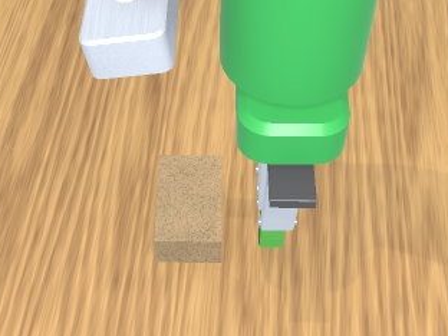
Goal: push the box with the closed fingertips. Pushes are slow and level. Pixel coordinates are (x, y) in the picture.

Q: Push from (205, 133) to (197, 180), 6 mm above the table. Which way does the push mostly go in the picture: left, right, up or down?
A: down

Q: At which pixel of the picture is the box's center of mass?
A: (189, 207)

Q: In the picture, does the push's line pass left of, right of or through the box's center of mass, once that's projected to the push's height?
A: Through it

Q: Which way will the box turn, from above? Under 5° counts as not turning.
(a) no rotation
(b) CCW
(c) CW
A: a
